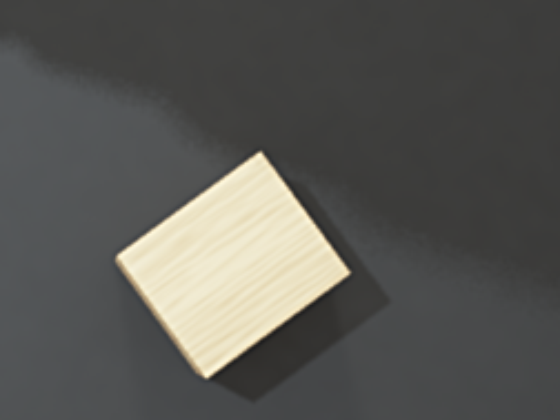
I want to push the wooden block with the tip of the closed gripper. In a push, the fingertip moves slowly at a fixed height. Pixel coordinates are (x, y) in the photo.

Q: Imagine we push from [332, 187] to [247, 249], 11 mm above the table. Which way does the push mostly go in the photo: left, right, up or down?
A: left

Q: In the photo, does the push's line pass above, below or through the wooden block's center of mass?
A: Through it

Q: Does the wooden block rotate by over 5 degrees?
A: No.
